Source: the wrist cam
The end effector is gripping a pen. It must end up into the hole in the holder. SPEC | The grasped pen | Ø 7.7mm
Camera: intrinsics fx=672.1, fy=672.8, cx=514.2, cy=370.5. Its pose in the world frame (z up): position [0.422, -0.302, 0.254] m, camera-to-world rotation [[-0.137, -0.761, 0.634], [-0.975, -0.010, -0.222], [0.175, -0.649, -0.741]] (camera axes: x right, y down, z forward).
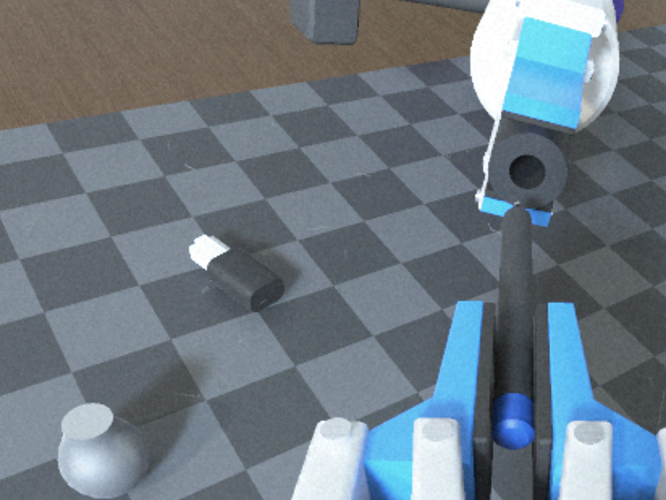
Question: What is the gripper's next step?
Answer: Tilt the pen's rear end 4.3° left, pivoting on its leading end. Shift the pen 1.3 mm right. Then push it straight in.
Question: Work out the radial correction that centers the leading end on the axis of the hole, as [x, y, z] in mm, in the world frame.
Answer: [-0.4, -1.3, -0.6]
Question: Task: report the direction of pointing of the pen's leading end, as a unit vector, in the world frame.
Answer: [0.98, -0.17, -0.12]
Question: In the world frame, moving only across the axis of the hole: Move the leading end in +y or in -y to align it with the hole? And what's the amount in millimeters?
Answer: 1.3 mm -y
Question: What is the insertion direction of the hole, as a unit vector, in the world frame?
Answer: [0.96, -0.24, -0.11]
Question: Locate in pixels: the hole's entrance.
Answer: (527, 172)
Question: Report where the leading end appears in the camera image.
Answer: (517, 203)
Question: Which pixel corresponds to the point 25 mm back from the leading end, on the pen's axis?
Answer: (516, 251)
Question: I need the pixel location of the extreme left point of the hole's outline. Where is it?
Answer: (509, 168)
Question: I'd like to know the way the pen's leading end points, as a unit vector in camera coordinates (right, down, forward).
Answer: [0.01, -0.66, 0.75]
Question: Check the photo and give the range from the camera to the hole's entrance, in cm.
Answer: 20.9 cm
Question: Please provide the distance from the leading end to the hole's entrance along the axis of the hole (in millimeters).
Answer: 21.0
